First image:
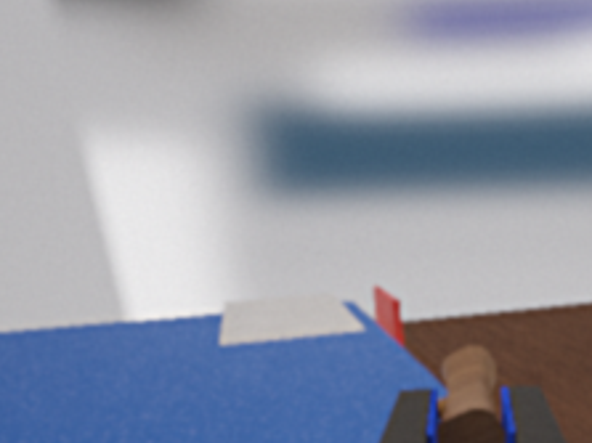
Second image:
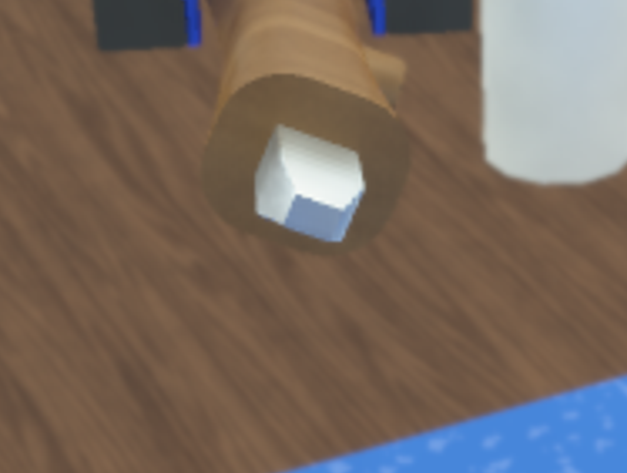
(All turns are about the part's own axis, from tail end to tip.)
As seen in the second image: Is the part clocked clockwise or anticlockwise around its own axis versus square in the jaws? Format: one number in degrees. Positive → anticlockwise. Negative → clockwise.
-25
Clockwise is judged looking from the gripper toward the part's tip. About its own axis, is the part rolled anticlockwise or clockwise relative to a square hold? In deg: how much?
25 degrees anticlockwise
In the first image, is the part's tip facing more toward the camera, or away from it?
away
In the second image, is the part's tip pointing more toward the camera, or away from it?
toward
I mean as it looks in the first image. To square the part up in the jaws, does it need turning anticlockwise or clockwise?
clockwise
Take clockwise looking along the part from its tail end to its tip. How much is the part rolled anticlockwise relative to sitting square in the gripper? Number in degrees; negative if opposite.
25
